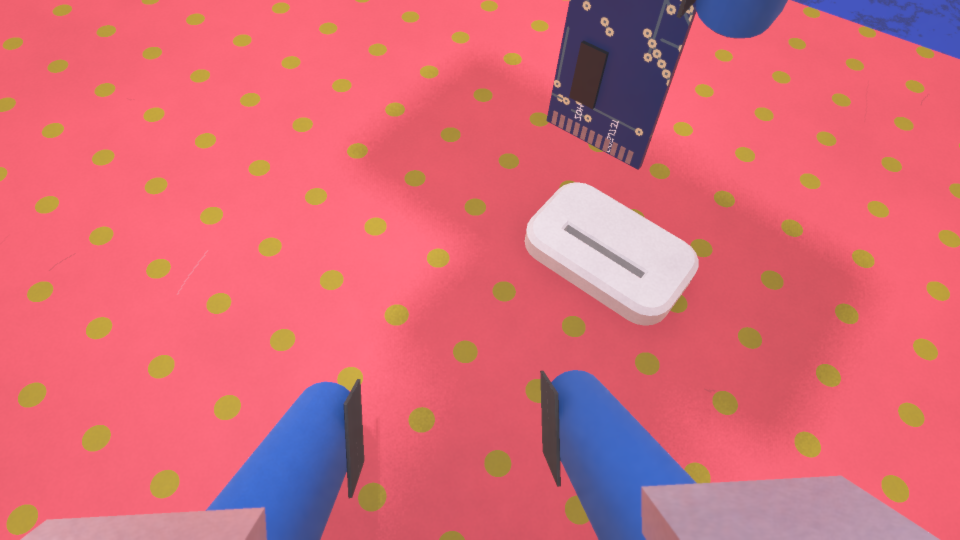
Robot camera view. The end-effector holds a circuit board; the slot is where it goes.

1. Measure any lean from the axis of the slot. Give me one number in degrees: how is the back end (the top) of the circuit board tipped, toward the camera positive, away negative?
-6.8°

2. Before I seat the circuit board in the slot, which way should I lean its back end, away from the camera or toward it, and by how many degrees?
Toward the camera, by 6.8 degrees.

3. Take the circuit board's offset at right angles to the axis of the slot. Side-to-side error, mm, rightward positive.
-10.6 mm

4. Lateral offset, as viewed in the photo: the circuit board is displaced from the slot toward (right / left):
Left

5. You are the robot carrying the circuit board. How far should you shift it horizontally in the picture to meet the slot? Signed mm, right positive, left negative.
+10.6 mm
